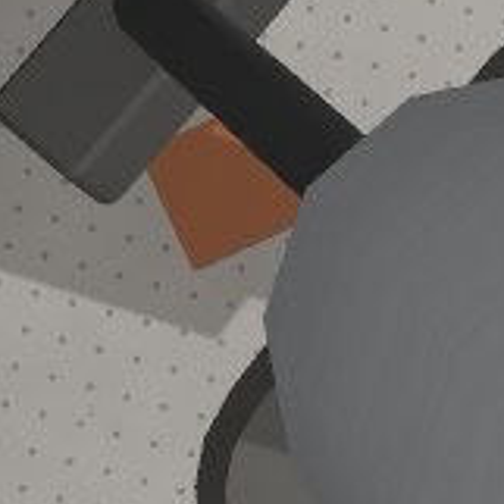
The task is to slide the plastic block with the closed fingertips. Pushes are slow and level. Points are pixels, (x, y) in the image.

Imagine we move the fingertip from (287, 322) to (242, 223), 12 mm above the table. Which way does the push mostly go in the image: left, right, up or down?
up

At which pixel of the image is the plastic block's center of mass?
(227, 186)

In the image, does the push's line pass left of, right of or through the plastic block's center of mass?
Through it

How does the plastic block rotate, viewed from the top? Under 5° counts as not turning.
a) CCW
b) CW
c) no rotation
c
